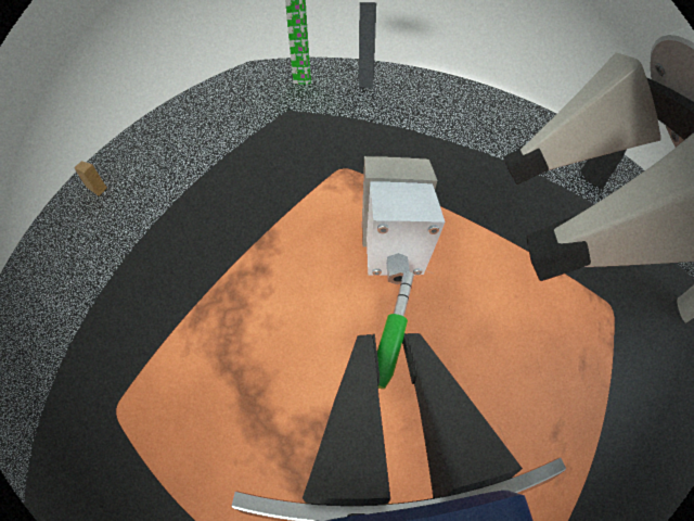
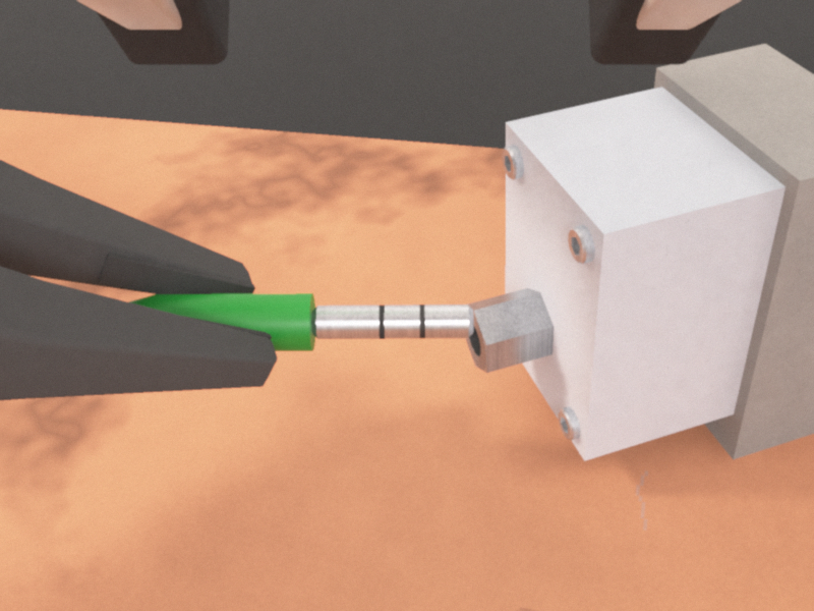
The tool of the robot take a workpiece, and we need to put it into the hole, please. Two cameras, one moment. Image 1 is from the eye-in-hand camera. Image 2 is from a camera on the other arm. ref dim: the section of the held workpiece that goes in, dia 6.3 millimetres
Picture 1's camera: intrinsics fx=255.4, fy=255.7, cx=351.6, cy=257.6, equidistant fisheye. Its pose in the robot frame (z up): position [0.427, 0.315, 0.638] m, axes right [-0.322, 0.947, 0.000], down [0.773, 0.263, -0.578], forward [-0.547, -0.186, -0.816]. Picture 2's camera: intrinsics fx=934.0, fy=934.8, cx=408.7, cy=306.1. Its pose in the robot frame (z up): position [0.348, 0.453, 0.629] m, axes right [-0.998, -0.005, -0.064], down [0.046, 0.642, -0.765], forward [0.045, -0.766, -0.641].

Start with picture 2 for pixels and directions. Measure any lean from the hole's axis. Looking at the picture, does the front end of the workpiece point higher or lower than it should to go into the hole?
lower
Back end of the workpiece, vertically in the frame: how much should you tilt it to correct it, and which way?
15°, down
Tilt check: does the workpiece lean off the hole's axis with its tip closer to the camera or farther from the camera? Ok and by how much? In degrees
12° closer
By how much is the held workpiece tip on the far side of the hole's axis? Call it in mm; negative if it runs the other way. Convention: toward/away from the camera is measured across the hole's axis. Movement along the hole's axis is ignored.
-9
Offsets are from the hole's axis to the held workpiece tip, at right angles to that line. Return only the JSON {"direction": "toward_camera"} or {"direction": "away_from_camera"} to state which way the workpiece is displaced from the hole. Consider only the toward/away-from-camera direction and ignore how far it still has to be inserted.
{"direction": "toward_camera"}
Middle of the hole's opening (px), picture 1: (399, 278)
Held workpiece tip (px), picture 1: (409, 273)
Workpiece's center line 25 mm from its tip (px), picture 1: (399, 310)
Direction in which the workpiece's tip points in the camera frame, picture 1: [0.32, -0.74, 0.59]
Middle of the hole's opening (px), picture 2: (474, 338)
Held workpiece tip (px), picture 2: (473, 321)
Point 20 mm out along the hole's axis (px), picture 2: (377, 365)
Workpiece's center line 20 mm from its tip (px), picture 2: (366, 321)
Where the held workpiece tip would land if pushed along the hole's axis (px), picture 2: (482, 318)
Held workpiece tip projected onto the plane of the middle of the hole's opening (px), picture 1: (408, 271)
